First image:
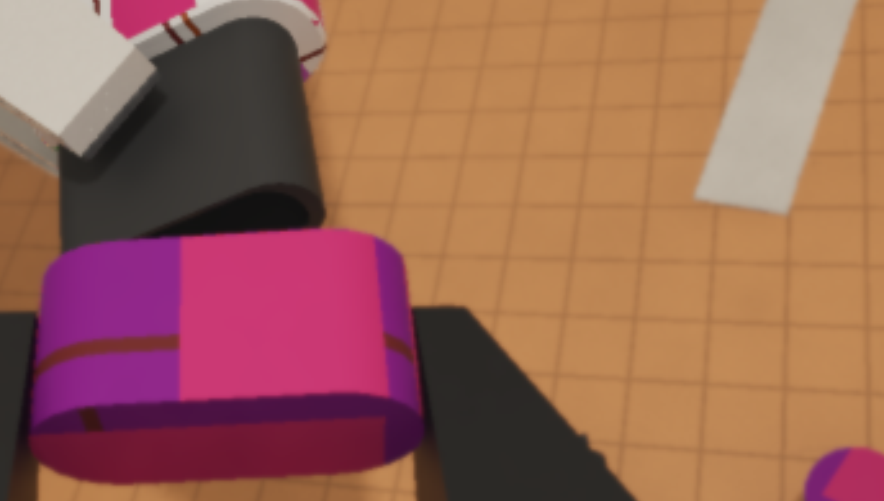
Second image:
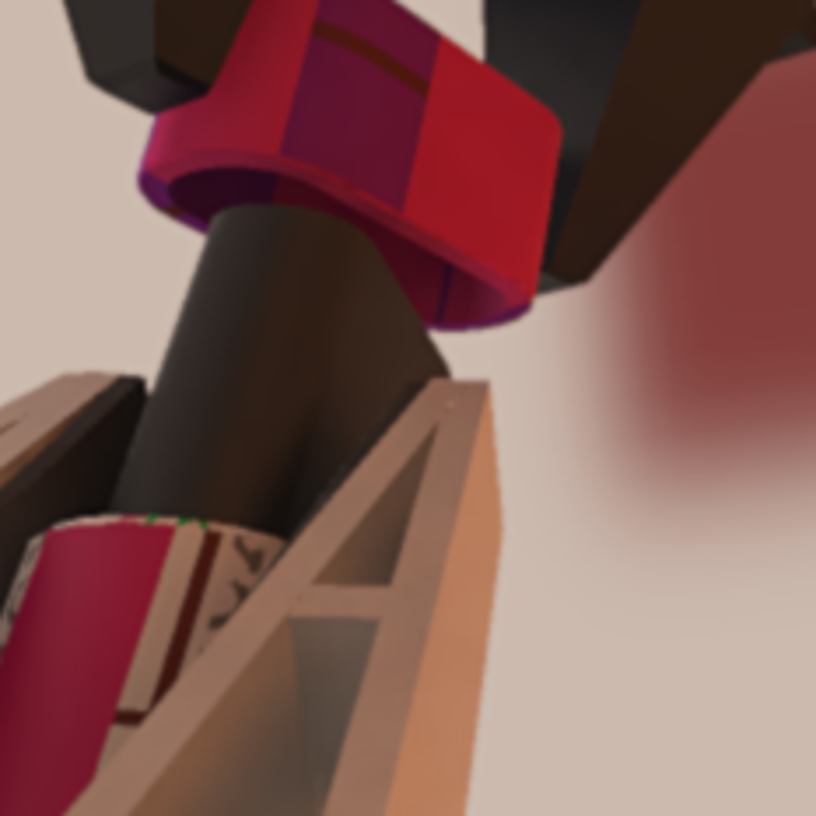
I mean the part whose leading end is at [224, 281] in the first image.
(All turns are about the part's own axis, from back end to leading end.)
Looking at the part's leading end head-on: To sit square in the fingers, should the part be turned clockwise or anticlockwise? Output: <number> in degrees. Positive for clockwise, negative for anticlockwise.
-5

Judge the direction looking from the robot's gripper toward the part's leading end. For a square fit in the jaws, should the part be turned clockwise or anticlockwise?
clockwise

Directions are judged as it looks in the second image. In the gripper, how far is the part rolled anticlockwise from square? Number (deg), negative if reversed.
-5

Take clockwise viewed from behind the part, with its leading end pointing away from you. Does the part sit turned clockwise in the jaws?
no
